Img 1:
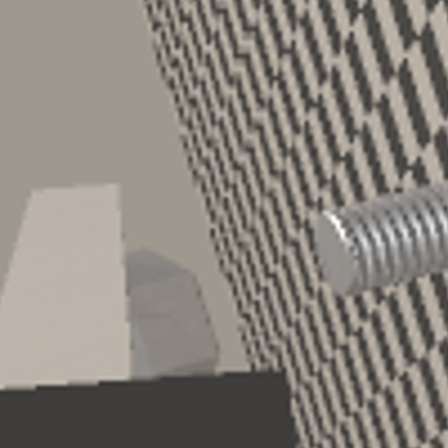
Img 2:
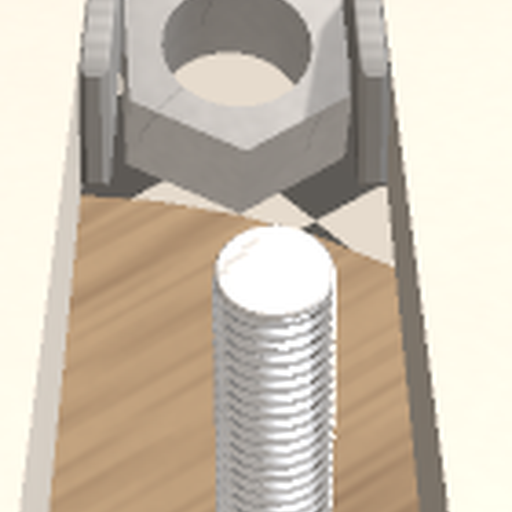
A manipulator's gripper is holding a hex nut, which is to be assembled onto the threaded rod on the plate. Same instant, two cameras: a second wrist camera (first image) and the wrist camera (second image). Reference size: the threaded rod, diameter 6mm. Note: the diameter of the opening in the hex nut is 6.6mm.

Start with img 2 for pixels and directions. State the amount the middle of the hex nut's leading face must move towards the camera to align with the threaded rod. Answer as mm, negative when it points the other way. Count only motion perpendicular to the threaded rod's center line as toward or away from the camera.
-0.8

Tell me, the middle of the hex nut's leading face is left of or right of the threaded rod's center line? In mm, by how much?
Left, 2.0 mm

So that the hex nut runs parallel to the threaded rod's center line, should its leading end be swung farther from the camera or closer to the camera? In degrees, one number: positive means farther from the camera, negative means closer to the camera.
-8.6

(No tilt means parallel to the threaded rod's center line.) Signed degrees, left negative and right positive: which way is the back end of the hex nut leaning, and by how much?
+3.5°

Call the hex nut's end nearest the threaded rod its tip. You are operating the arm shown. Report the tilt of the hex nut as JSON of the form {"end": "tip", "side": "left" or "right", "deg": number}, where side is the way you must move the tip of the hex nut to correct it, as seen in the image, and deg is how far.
{"end": "tip", "side": "right", "deg": 3.5}
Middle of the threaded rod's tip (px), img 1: (332,254)
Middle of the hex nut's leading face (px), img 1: (178,328)
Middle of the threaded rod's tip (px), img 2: (274,269)
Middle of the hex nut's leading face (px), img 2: (230,112)
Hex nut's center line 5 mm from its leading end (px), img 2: (236,45)
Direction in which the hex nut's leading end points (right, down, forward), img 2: [-0.05, 0.69, 0.72]
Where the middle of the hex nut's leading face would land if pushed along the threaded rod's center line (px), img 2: (232,282)
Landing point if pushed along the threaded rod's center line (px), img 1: (338,286)
